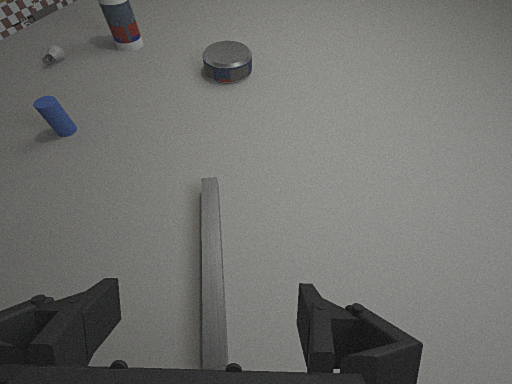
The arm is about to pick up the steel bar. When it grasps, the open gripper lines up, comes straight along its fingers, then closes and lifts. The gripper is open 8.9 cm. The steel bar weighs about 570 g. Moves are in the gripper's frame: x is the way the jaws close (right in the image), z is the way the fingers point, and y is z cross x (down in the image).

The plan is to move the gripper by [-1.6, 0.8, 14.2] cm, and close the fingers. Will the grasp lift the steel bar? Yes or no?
Yes
